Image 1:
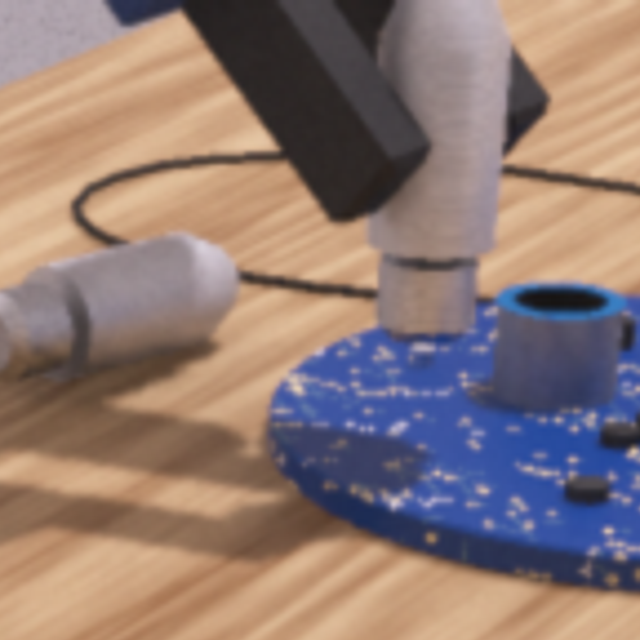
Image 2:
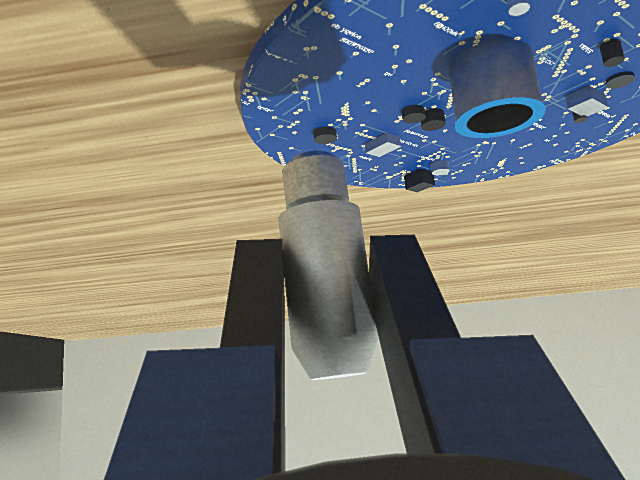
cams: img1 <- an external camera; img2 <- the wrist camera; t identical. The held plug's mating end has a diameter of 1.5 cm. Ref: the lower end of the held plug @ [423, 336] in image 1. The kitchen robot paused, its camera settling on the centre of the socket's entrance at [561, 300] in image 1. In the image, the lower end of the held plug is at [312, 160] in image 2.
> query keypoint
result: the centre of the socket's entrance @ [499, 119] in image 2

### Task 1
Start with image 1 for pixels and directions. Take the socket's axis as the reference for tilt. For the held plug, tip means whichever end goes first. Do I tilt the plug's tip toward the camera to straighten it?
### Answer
No.

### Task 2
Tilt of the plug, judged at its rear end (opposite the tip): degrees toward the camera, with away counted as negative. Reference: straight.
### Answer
-3°

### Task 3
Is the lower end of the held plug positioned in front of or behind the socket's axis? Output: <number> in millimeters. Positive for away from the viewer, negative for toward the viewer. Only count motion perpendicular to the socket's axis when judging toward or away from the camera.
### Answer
-40.2

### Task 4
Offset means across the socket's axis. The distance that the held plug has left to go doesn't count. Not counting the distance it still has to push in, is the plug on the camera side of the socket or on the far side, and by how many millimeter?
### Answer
On the camera side, 40.2 mm.
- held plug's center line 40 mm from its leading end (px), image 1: [443, 66]
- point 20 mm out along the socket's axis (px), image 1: [571, 175]
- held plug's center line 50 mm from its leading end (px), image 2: [338, 370]
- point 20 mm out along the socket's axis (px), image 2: [512, 198]
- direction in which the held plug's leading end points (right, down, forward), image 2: [-0.12, -0.96, 0.27]
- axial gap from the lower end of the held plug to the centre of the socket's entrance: 5.4 mm
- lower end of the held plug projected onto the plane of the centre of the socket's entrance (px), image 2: [310, 139]
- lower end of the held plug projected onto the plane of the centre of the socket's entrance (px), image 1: [421, 371]
